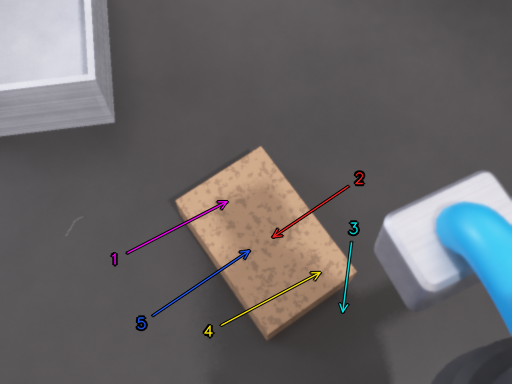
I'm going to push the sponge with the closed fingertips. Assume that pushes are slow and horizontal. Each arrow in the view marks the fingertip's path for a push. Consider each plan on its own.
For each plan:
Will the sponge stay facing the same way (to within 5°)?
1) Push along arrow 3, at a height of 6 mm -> No
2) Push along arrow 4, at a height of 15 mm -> No
